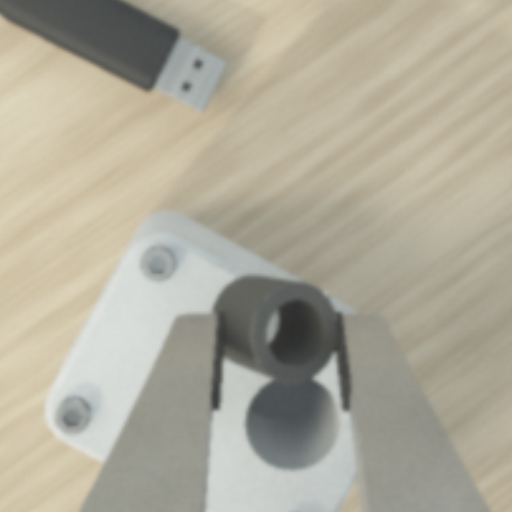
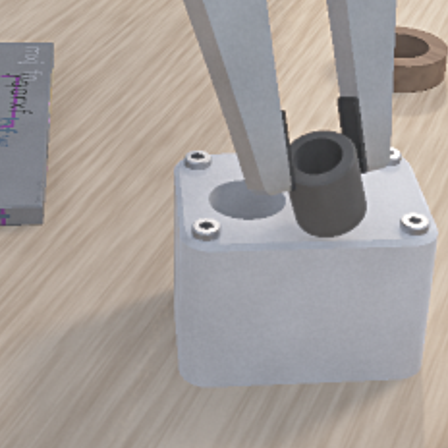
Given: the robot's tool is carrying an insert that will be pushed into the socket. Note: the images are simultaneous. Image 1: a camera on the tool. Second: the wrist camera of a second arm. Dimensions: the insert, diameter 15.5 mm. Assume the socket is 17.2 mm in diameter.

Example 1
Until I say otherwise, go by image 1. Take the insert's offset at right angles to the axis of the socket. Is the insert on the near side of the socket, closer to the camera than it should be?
Yes
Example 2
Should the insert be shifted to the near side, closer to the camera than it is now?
No
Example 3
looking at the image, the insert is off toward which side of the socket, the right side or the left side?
the left side
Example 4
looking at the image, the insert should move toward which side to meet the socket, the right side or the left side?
the right side
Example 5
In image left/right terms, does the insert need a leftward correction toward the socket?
No
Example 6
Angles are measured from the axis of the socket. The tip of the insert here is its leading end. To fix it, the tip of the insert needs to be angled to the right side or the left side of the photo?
It needs to be angled to the right side.
